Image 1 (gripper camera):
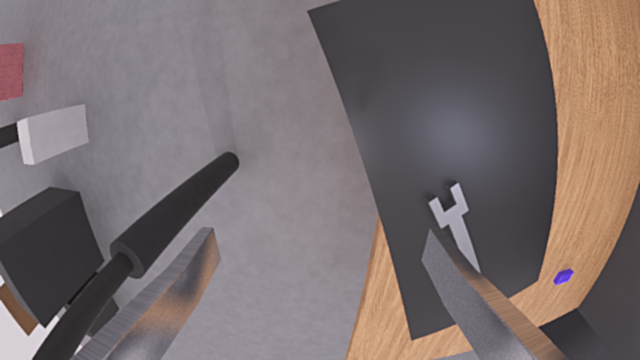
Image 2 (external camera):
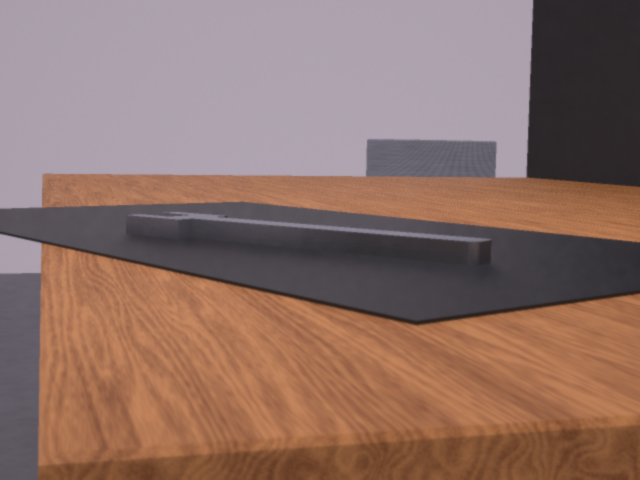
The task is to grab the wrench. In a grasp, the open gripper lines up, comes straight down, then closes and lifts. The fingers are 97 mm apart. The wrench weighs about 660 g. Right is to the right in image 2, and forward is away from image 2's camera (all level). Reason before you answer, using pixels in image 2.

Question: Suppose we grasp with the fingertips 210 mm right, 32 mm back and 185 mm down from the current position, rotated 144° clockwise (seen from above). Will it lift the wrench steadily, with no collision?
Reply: Open fingertips: (153, 228) and (251, 220)
Their height above the table: 8 mm
Way in: clear.
The fingers overlap it by 4 mm from their tips.
Width at the pads: 47 mm
Once gripped, the pads press on it head-on.
Weight: about 660 g
Center of mass: (282, 234), 70 mm horizontally from the middle of where it's gripped
That's more twist than the pads can resist.
Answer: No
